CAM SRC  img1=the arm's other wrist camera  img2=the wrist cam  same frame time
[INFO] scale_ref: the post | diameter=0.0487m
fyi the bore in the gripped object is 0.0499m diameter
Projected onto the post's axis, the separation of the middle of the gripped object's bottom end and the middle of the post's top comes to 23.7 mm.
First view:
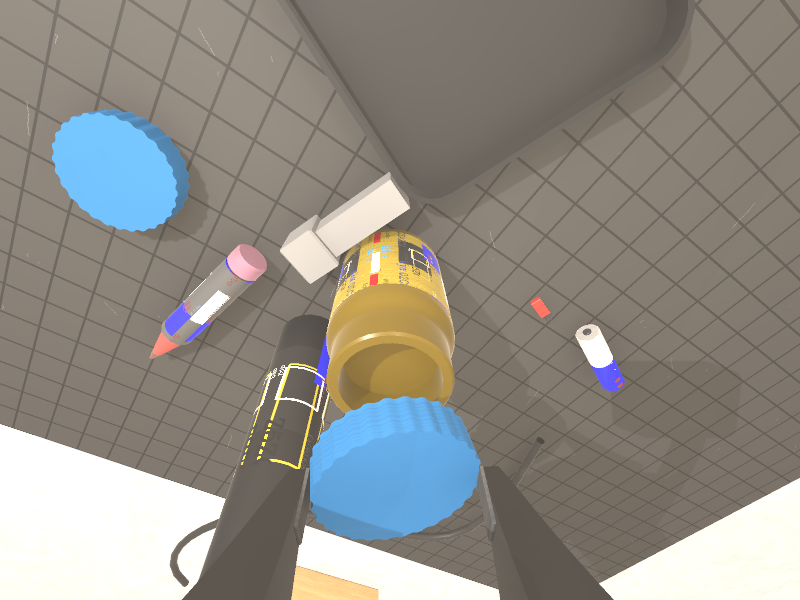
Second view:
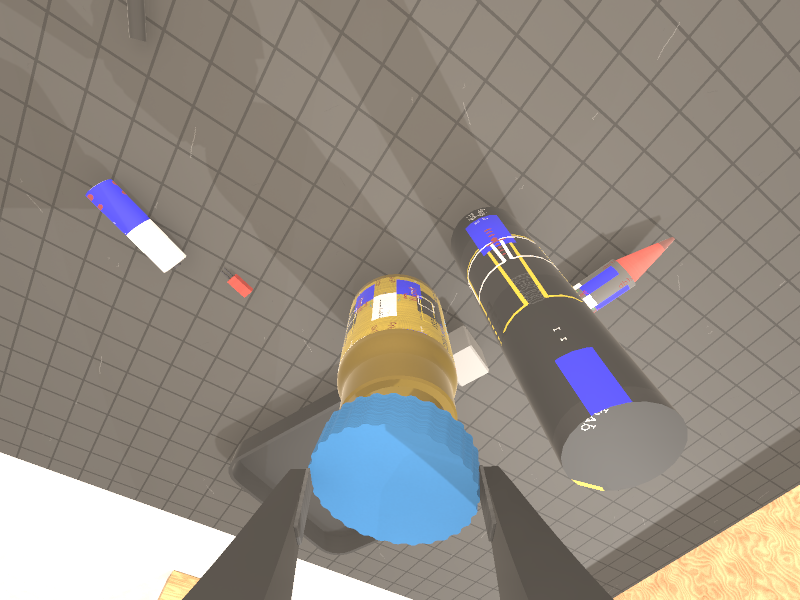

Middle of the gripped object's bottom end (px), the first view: [391, 454]
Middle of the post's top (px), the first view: [390, 385]
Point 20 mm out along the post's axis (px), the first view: [390, 427]
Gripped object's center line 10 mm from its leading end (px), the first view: [396, 481]
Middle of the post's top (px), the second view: [398, 425]
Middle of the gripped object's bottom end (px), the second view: [398, 455]
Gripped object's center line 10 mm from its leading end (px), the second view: [393, 480]
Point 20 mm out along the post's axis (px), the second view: [398, 466]
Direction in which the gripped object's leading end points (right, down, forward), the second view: [0.17, -0.44, 0.88]
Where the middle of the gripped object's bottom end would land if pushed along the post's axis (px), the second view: [397, 407]
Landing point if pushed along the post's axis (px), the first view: [391, 403]
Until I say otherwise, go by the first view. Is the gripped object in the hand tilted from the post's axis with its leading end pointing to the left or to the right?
Left
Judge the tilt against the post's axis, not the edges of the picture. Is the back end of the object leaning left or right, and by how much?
Right, 10.6°
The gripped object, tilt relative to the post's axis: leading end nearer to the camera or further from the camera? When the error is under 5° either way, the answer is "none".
none
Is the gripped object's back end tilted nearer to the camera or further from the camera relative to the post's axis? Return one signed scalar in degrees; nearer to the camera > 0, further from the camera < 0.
-0.2
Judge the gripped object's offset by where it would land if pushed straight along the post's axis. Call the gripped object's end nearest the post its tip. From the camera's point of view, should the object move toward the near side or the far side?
Toward the near side.
